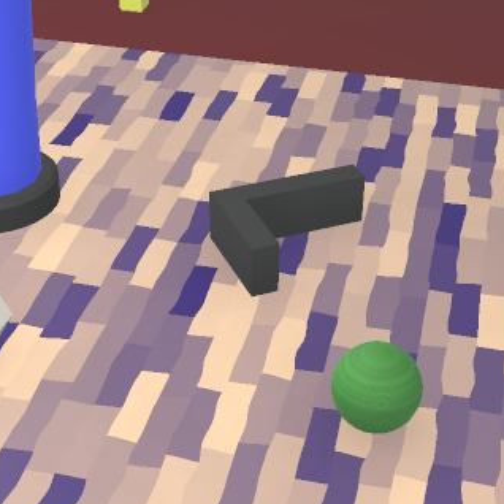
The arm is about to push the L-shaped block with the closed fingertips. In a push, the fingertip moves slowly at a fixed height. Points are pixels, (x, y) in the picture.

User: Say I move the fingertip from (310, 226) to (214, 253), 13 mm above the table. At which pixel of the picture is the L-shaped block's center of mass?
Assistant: (274, 220)

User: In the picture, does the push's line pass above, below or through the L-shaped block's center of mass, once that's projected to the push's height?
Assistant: Below it

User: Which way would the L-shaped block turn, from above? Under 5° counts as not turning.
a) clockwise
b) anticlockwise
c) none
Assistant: a
